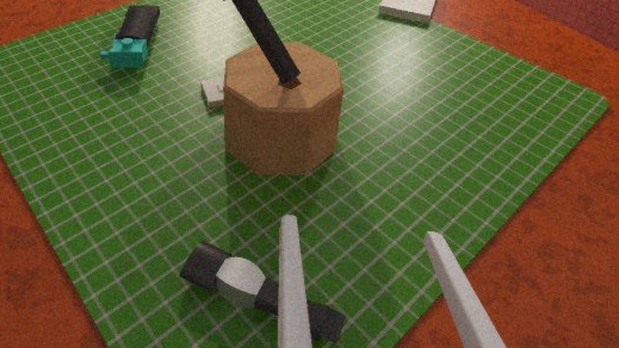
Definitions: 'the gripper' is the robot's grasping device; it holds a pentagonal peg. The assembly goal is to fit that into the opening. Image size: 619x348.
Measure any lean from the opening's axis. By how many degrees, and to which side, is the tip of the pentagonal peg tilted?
34° to the right
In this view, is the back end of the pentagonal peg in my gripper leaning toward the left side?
Yes
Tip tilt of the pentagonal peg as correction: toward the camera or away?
As correction, the tip should be tilted 20° away from the camera.
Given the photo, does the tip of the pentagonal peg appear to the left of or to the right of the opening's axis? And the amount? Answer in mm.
1 mm right
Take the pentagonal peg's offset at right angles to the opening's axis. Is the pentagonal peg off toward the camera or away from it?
toward
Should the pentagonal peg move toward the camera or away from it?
away
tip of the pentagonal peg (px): (291, 78)
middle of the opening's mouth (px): (289, 81)
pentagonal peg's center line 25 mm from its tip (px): (270, 42)
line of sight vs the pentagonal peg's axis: 77°
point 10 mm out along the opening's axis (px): (290, 68)
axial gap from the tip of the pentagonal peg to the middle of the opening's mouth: 5 mm
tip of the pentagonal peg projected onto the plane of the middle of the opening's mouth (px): (291, 84)
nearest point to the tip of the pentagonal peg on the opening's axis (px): (289, 75)
